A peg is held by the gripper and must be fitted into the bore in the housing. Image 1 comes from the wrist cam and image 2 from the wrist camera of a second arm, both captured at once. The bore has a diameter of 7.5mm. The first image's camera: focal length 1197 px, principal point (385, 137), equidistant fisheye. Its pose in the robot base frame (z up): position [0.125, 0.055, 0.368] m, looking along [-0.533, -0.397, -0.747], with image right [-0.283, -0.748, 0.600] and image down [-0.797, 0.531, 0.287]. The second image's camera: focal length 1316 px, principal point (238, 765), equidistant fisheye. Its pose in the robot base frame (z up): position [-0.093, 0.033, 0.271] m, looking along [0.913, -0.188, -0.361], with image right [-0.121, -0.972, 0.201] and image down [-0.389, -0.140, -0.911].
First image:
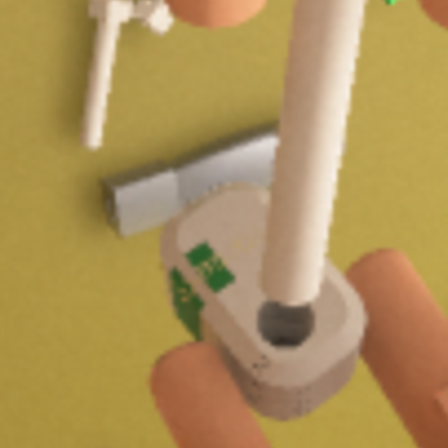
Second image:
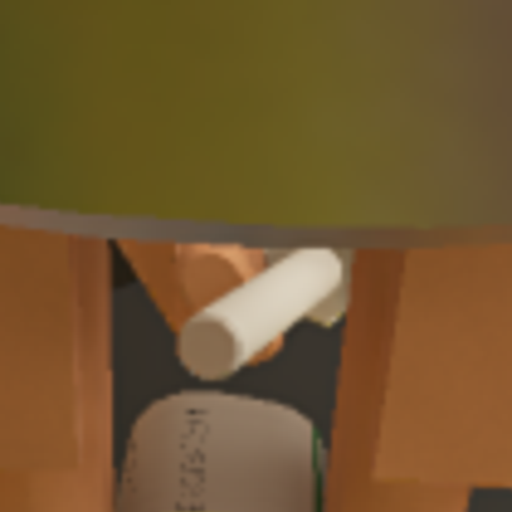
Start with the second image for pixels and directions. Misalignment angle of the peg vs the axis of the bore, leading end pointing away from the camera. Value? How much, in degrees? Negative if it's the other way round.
-23.6

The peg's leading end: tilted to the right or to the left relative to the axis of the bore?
Left

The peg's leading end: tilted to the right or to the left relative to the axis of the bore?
Left

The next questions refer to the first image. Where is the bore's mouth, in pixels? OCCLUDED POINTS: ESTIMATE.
(285, 320)

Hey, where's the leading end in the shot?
(288, 289)

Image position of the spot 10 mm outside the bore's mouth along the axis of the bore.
(287, 290)

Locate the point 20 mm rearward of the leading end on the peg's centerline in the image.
(309, 143)

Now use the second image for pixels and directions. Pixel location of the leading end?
(208, 347)

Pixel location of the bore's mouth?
(209, 438)

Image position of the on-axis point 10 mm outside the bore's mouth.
(211, 371)

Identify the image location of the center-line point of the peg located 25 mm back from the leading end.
(274, 299)

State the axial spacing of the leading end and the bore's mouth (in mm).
12.8

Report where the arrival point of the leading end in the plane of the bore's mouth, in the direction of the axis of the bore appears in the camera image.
(204, 431)

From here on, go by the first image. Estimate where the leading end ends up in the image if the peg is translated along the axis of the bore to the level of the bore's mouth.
(285, 328)
